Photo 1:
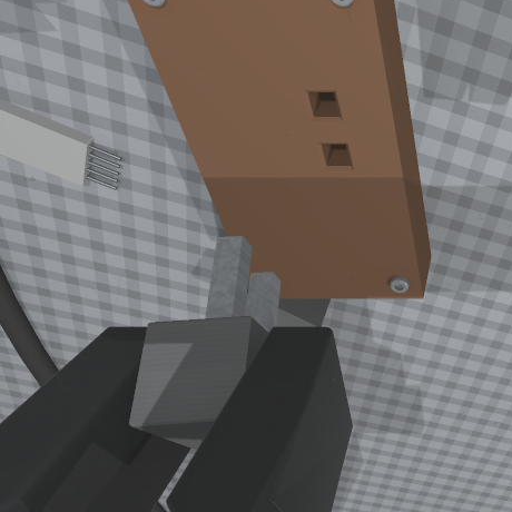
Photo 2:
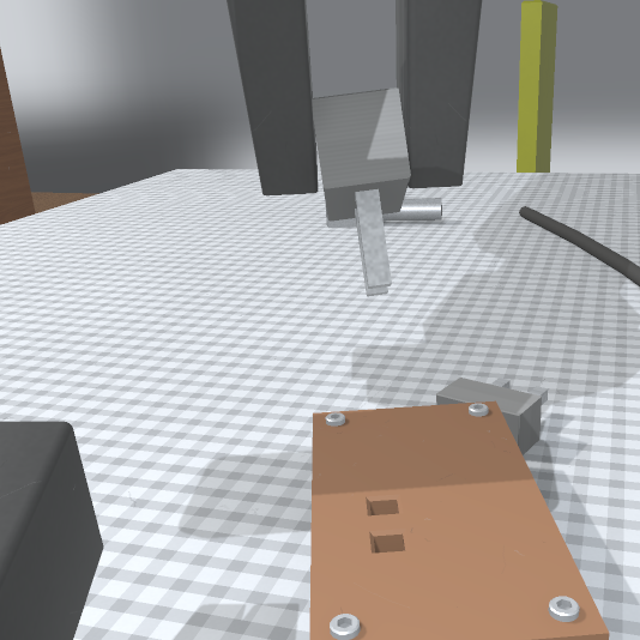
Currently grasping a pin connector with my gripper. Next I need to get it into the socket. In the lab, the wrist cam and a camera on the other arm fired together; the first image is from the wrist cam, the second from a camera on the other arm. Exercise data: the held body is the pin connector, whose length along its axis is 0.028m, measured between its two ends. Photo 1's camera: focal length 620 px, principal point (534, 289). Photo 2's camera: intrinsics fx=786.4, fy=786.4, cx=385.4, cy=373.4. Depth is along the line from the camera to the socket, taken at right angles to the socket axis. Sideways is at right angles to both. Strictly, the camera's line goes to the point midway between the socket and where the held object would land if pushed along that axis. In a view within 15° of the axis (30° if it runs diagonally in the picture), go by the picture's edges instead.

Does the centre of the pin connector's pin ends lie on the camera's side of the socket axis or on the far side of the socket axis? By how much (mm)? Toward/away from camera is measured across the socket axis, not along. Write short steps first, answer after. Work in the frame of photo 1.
Photo 1: tip at (251, 260), socket at (329, 132)
Photo 2: tip at (378, 290), socket at (386, 522)
Let g be the gap along the axis, d the offset away from photo 1's camera, and s the offset to the right in photo 1
s ≈ -1.9 mm
In photo 1 it looks 23.4 mm out along the axis: 0.55 g + 0.84 d + 0.01 s = 23.4
In photo 2 it looks 37.0 mm out along the axis: 0.83 g + 0.48 d + 0.29 s = 37.0
Solving: g = 46.9 mm, d = -2.8 mm
Answer: camera's side, 2.8 mm
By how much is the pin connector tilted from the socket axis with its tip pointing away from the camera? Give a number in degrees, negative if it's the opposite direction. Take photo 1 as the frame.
-17
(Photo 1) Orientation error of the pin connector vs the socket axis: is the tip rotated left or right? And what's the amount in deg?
left, 17 degrees
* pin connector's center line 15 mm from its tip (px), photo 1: (240, 352)
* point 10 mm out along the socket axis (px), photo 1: (317, 156)
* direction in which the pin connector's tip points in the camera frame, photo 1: [-0.08, -0.91, 0.41]
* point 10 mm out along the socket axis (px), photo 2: (384, 476)
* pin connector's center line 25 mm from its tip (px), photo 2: (356, 137)
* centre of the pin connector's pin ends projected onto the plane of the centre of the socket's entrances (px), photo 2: (388, 531)
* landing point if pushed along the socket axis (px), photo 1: (325, 118)
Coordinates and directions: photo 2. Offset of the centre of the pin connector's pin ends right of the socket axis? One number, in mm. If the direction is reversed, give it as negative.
0.2
